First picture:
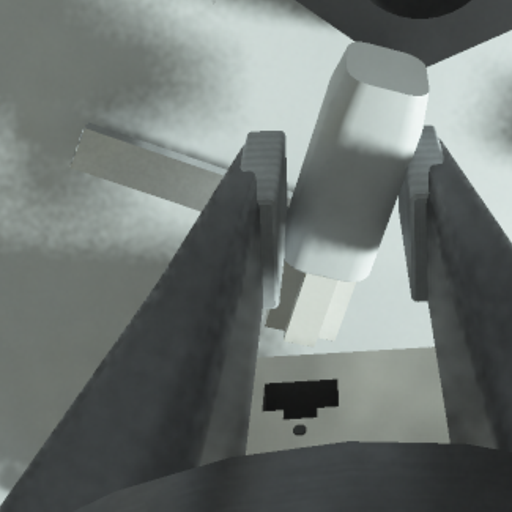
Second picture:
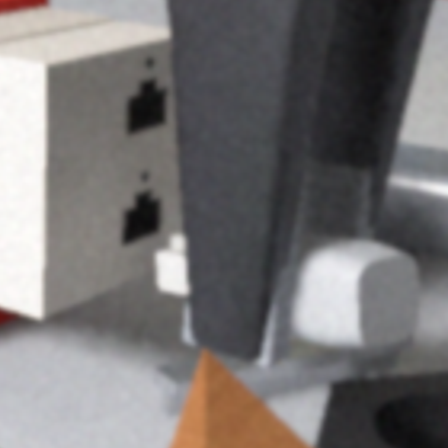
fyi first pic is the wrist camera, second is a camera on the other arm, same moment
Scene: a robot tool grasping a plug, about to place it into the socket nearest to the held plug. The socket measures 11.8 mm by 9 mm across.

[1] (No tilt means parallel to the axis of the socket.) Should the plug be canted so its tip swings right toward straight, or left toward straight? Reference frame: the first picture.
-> Right
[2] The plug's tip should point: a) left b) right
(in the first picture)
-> b
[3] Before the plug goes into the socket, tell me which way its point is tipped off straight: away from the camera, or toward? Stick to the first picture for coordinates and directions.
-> Away
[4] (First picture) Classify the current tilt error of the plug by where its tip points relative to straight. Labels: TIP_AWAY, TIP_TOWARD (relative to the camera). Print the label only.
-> TIP_AWAY
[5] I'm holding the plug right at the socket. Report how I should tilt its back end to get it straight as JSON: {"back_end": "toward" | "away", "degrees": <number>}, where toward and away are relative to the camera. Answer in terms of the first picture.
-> {"back_end": "away", "degrees": 12}
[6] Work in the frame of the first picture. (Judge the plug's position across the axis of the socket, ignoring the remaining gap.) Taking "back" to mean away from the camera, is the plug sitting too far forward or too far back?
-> too far back
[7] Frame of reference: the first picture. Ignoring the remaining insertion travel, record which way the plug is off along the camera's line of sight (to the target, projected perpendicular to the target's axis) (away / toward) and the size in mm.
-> Away, 5.9 mm
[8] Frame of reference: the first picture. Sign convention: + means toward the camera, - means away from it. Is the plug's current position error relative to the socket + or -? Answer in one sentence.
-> The error is -.
